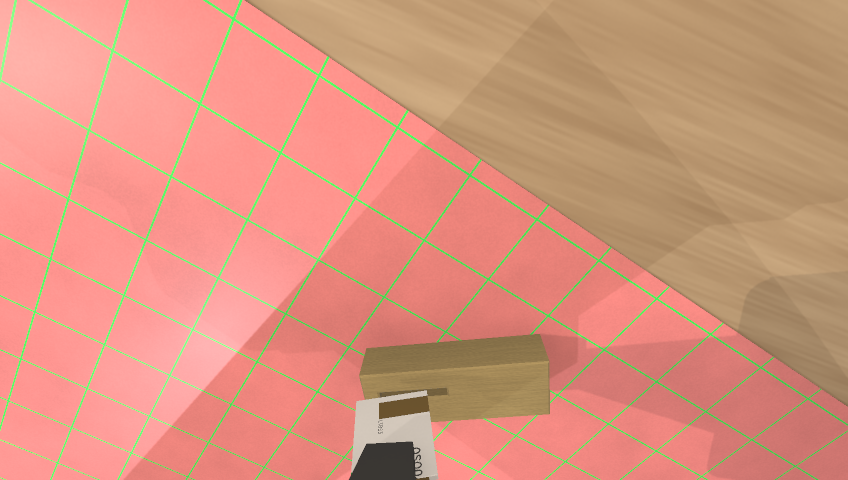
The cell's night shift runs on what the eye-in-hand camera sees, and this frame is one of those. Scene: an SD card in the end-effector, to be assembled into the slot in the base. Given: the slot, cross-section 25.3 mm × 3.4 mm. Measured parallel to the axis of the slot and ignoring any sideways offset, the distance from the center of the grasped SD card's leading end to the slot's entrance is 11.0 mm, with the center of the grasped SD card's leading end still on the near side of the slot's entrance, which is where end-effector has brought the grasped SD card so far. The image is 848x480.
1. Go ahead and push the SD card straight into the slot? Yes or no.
No. Swing the SD card's back end 8° left, pivoting on its leading end. Move the SD card 7.4 mm right and 8.2 mm away from the camera. Then push it straight in.
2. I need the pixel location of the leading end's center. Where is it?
[392, 397]
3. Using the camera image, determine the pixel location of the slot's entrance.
[413, 395]
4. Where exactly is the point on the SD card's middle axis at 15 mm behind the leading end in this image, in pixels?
[393, 433]
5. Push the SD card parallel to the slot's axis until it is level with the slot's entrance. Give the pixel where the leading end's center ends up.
[395, 375]
